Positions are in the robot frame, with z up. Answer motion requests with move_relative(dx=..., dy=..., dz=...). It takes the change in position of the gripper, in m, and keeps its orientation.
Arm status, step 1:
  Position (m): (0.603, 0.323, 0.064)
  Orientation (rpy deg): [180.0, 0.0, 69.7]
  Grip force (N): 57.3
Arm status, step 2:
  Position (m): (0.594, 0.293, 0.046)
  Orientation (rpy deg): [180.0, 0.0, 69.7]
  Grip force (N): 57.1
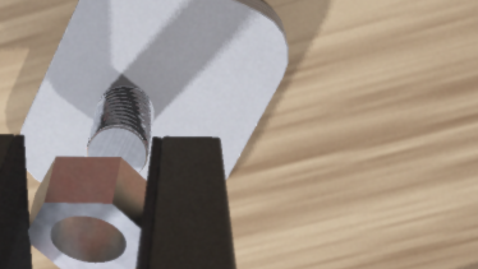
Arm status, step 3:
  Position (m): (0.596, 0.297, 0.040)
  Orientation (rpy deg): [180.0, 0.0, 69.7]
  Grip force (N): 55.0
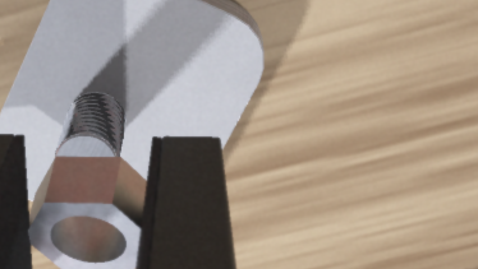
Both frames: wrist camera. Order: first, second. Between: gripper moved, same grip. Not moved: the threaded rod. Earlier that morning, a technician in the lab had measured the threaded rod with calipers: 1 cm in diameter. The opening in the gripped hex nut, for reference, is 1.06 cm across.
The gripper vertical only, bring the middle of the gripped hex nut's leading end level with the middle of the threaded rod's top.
move_relative(dx=0.000, dy=0.000, dz=-0.010)
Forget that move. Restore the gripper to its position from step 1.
move_relative(dx=0.007, dy=0.026, dz=0.024)
